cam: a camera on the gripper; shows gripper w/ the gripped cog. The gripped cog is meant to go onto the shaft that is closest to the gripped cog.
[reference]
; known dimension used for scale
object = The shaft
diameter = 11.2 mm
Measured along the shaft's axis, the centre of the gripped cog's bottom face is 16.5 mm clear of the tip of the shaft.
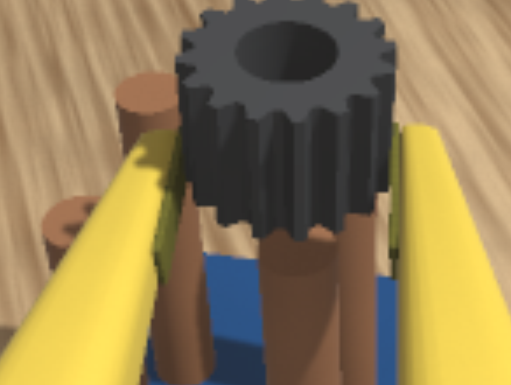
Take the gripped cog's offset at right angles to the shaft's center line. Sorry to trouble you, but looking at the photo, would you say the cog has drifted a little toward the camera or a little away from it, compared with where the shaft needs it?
toward
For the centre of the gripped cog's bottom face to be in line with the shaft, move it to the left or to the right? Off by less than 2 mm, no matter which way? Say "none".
none
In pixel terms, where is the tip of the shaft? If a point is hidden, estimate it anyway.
(297, 248)
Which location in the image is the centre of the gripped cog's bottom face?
(289, 169)
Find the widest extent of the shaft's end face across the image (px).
81
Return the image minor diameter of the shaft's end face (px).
55
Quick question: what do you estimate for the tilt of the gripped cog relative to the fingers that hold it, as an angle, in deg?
89
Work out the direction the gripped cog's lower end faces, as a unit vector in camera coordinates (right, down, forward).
[-0.04, 0.75, 0.66]
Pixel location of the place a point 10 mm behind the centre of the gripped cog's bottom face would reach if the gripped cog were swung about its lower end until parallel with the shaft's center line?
(285, 107)
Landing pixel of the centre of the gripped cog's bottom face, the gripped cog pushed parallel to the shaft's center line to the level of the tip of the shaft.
(293, 262)
